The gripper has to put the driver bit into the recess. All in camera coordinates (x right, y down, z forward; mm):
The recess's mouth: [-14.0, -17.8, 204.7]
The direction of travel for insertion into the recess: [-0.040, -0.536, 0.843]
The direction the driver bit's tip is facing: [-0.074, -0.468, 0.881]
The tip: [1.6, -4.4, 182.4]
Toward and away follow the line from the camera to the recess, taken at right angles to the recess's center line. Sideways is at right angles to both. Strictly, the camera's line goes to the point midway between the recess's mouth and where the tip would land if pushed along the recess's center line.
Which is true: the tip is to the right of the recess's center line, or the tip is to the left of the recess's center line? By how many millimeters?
right, 14.5 mm
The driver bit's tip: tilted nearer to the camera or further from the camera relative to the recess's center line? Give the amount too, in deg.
further, 4 degrees
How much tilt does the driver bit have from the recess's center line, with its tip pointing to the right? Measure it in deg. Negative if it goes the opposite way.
-2
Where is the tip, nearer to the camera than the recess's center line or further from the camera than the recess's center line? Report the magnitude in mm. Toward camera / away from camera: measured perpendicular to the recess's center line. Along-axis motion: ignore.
nearer, 0.5 mm
